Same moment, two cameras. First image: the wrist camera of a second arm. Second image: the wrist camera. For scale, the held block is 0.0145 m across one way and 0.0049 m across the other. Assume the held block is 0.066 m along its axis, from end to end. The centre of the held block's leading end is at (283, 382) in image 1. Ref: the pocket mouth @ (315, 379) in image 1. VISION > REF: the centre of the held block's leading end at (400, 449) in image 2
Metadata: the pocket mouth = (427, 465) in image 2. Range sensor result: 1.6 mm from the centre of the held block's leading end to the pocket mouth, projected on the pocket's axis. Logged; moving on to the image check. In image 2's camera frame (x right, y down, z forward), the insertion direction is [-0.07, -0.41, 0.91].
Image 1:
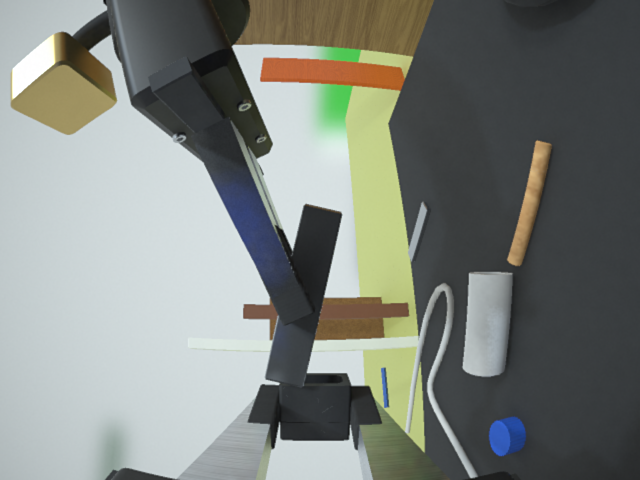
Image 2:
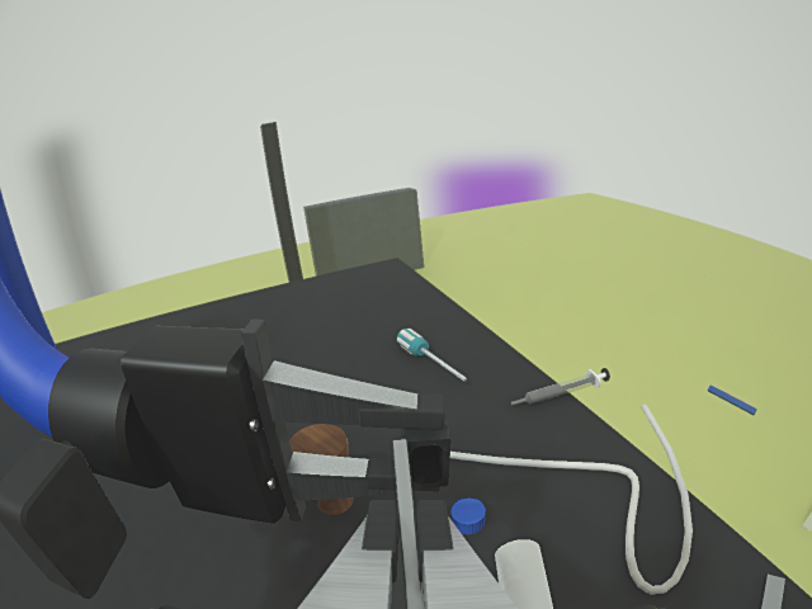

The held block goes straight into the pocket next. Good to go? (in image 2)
No. Tilt the held block's rear end 12 degrees toward the viewer, pivoting on its tip. Shift the held block 9.4 mm to the right and 12.2 mm away from the viewer. Then slide it straight in.
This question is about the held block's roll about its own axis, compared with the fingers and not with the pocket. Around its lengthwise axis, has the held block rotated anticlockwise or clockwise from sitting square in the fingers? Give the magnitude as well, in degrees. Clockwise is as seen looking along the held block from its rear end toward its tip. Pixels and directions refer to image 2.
anticlockwise, 2 degrees
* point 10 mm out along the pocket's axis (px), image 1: (315, 355)
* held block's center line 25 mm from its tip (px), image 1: (298, 318)
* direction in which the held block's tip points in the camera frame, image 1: [-0.22, 0.97, -0.12]
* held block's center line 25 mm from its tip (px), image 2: (406, 509)
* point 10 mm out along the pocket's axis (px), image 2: (430, 484)
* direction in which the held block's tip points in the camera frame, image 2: [-0.08, -0.60, 0.80]
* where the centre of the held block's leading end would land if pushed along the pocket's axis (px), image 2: (400, 446)
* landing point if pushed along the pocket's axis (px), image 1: (283, 386)
